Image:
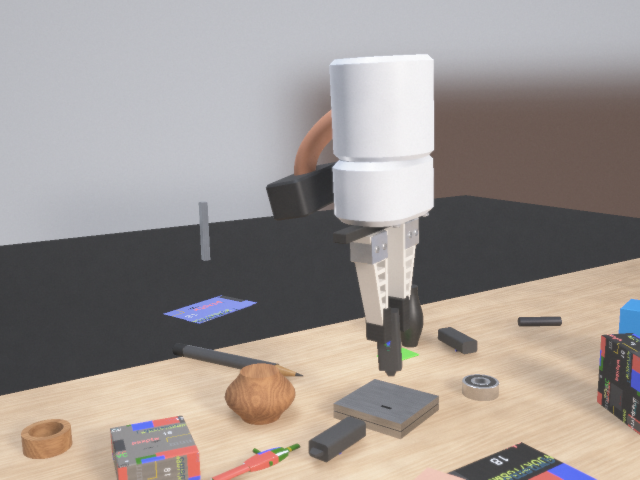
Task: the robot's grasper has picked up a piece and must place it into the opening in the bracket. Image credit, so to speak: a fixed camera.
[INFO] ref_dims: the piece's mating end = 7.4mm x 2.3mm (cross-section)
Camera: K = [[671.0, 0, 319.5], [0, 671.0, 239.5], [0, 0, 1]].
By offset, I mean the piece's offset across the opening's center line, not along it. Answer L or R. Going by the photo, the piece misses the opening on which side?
R
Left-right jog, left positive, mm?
3.3 mm
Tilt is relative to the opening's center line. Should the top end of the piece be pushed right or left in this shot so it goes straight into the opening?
Right.
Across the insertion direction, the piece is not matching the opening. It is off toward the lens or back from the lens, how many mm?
Toward the lens, 7.8 mm.
